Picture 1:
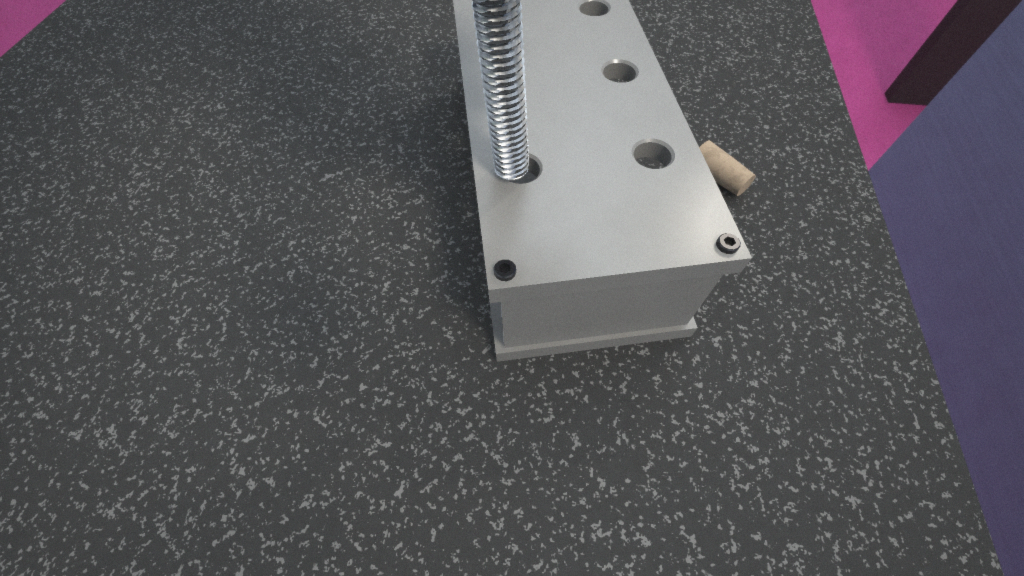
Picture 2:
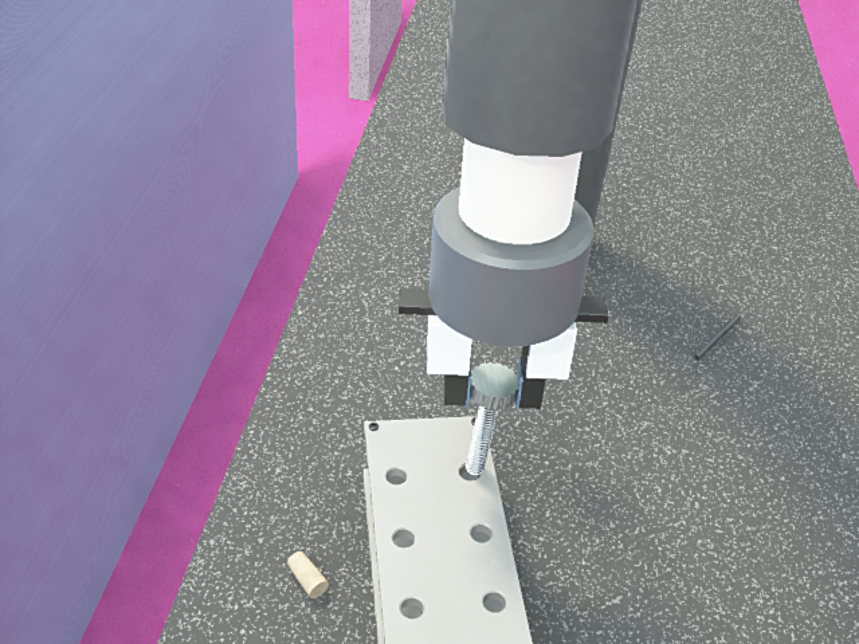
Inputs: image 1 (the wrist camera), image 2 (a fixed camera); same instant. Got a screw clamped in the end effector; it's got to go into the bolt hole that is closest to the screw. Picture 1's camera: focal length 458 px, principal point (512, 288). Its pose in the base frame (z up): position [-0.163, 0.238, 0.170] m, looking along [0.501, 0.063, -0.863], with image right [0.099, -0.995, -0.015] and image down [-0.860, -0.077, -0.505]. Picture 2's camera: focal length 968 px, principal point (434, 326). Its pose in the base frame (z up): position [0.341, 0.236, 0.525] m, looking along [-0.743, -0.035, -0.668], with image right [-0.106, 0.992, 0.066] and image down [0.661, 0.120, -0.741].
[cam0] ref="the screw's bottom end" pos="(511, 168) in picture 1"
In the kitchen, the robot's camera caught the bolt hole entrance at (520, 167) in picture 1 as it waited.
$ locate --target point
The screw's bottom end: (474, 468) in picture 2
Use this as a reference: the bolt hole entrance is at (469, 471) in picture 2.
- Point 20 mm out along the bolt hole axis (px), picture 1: (520, 118)
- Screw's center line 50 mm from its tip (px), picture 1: (497, 16)
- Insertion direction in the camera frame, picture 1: [0.02, 0.50, 0.86]
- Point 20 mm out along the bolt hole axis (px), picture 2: (472, 450)
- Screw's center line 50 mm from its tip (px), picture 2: (487, 413)
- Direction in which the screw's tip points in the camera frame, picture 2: [-0.12, 0.74, 0.67]
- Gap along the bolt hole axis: 1.5 mm
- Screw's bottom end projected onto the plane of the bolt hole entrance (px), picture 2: (474, 469)
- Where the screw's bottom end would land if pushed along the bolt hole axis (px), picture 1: (511, 171)
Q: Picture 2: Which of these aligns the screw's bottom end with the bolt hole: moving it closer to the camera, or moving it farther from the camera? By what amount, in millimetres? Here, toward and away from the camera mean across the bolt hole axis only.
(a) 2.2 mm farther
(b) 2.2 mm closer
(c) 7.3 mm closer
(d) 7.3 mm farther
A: b
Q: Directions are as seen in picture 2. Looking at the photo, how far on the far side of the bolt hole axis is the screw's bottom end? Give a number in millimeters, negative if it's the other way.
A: +2.2
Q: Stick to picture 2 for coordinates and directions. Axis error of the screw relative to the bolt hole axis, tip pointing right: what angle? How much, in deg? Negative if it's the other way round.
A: -3
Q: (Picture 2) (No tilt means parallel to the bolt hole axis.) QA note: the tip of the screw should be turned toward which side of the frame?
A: Right
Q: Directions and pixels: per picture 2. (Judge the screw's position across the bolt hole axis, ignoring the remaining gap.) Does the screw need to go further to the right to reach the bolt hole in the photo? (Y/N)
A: N
